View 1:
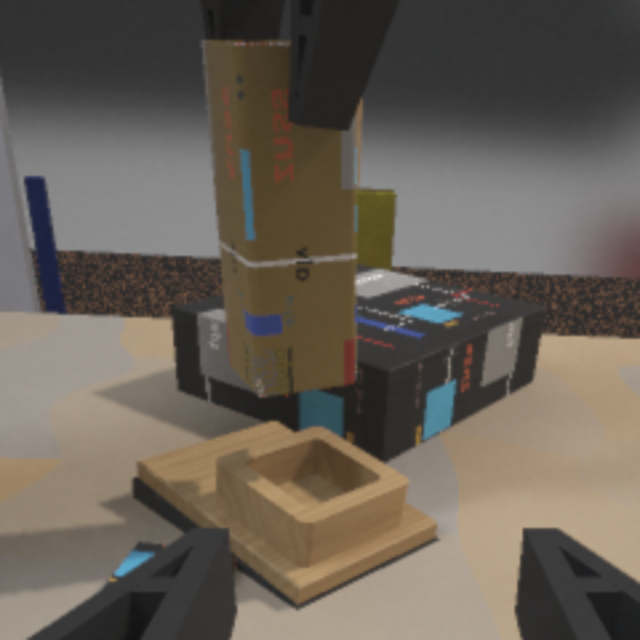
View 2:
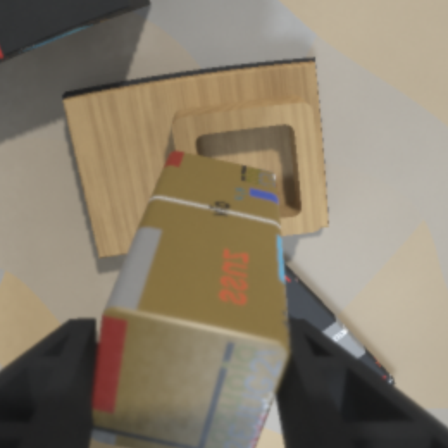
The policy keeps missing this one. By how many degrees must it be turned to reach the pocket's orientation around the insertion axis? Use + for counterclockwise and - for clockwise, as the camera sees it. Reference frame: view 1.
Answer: 20°
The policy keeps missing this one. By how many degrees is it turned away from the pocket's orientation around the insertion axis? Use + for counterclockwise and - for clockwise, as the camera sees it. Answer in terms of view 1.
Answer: -20°
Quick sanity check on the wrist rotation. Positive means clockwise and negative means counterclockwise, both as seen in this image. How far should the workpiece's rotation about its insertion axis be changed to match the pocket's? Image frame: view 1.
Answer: -20°
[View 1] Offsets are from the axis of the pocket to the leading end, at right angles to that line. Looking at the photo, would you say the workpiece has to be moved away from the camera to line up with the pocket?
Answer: No
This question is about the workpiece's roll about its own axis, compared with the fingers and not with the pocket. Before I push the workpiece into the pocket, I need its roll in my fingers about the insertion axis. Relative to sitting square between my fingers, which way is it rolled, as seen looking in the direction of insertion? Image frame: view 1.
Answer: Clockwise
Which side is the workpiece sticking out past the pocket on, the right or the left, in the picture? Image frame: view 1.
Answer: left
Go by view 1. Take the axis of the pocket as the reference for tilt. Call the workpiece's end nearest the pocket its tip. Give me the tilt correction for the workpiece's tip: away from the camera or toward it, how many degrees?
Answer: Away from the camera, 3°
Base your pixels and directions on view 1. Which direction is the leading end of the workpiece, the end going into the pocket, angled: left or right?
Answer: right
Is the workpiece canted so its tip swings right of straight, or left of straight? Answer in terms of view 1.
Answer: Right
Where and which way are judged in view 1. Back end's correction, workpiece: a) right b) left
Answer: a
